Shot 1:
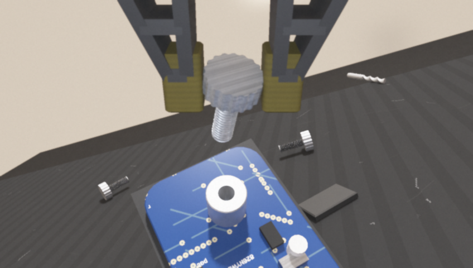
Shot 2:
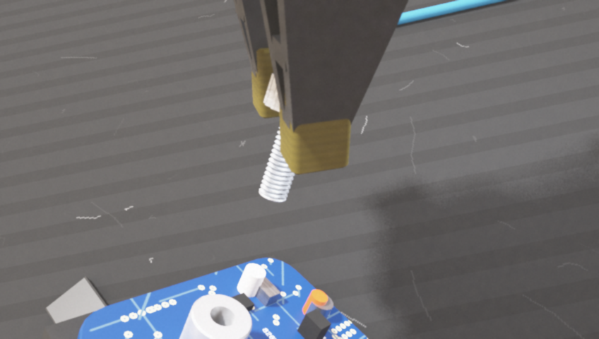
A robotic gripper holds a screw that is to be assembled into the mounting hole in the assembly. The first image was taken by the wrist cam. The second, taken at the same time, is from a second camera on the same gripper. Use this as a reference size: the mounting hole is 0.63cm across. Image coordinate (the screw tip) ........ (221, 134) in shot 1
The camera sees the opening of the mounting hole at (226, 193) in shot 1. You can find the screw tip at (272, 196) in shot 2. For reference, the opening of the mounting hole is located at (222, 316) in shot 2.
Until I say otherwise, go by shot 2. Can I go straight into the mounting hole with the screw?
No. Tilt the screw's tail end 5° to the right and 7° toward the viewer, pivoting on its tip. Move the screw 1.1 mm away from the viewer. Then slide it straight in.
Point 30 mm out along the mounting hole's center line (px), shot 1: (224, 146)
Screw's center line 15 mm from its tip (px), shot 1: (229, 98)
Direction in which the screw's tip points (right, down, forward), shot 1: [-0.15, 0.60, 0.79]
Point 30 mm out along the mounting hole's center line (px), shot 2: (267, 212)
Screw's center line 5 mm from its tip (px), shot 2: (279, 173)
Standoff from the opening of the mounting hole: 34.5 mm
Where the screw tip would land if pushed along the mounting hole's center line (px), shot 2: (219, 318)
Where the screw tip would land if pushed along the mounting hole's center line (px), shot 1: (224, 190)
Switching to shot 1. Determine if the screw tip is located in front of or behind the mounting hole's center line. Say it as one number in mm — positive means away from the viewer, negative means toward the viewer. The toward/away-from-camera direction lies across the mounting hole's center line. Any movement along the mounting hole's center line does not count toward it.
+1.0
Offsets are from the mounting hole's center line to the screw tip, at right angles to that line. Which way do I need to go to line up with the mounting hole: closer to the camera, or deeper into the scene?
Closer to the camera.
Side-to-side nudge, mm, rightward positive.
0.7 mm
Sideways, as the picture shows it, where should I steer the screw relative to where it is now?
Further right
